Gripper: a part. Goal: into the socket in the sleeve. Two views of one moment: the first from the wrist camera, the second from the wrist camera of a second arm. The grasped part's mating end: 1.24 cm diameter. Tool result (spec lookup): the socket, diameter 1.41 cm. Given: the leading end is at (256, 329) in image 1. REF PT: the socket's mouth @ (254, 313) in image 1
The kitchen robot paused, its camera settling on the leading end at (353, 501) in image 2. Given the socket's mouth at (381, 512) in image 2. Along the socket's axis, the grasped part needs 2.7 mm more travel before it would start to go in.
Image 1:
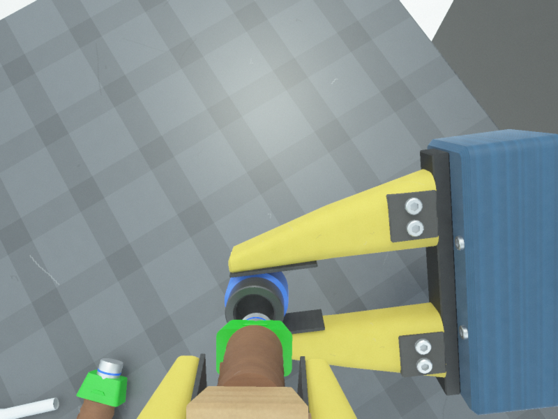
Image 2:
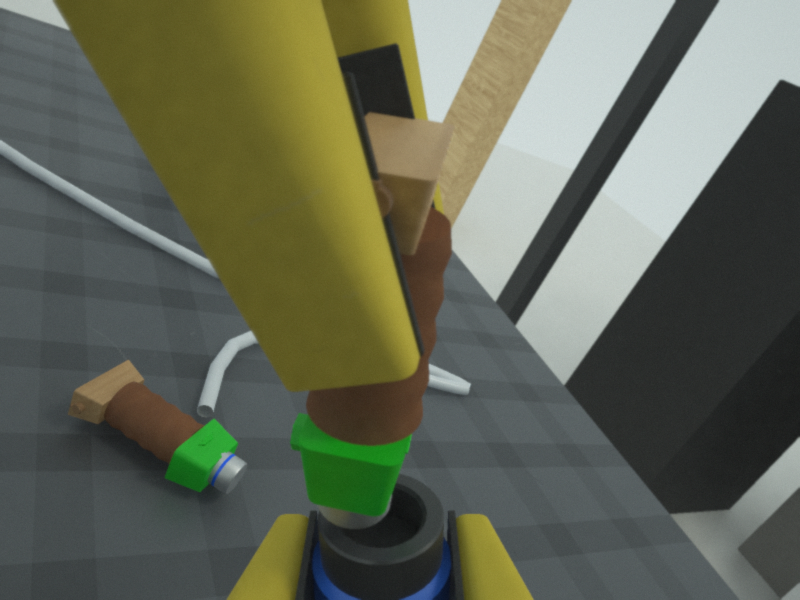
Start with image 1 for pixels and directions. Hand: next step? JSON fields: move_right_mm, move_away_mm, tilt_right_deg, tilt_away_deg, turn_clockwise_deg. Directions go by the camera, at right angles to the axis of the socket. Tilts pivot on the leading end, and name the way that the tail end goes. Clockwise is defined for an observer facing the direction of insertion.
{"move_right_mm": -1.5, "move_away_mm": -4.4, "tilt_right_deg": -1, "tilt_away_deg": 8, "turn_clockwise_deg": 0}
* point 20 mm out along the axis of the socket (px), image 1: (249, 342)
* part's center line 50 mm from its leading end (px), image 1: (249, 403)
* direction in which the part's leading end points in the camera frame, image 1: [-0.02, -0.10, 1.00]
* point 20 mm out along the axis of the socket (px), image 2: (379, 415)
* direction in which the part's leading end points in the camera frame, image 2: [-0.12, 0.87, 0.48]
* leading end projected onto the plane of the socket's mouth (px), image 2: (353, 513)
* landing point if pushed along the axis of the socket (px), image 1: (256, 325)
